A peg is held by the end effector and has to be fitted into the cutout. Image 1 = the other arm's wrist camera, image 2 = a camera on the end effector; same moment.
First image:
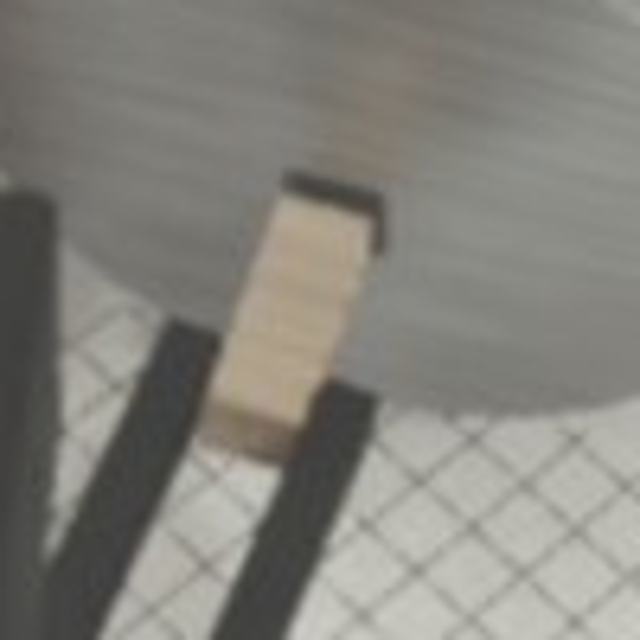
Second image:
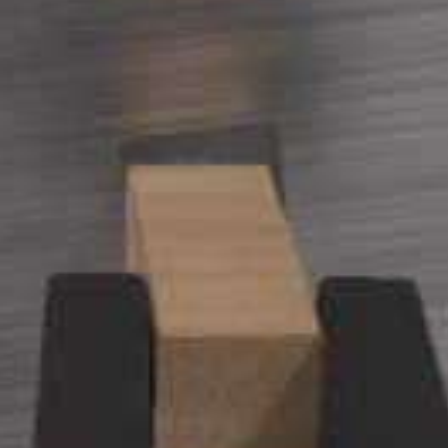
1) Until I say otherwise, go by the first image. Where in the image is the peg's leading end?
(320, 233)
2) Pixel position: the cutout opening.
(335, 214)
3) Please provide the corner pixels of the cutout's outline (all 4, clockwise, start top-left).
(281, 167), (387, 194), (388, 260), (285, 232)
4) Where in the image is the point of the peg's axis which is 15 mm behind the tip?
(279, 350)
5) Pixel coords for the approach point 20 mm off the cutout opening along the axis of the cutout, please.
(271, 368)
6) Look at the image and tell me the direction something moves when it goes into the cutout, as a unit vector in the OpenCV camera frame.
[0.32, -0.78, 0.54]
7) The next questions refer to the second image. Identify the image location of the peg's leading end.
(195, 229)
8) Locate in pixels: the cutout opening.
(205, 201)
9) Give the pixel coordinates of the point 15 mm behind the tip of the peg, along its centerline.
(218, 327)
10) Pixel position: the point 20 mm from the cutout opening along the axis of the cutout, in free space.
(224, 332)
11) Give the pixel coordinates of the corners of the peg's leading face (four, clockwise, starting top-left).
(126, 165), (268, 164), (262, 290), (124, 292)
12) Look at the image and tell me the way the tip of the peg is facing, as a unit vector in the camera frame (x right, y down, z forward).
[-0.08, -0.47, 0.88]
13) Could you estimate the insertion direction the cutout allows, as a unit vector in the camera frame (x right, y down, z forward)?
[-0.04, -0.47, 0.88]
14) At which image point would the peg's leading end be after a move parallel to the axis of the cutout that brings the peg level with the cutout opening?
(194, 216)
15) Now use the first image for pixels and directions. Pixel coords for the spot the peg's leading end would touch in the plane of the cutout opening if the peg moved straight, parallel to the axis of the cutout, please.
(327, 218)
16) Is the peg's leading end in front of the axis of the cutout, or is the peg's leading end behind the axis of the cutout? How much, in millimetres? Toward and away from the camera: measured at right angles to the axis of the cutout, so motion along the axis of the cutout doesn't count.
1 mm behind
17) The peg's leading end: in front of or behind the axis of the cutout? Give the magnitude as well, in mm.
1 mm behind
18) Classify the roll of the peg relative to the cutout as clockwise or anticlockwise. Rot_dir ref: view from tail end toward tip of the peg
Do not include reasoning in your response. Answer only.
clockwise
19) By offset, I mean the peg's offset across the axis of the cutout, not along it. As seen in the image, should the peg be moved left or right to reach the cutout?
Right
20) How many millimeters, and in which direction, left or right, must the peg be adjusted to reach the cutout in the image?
1 mm, right
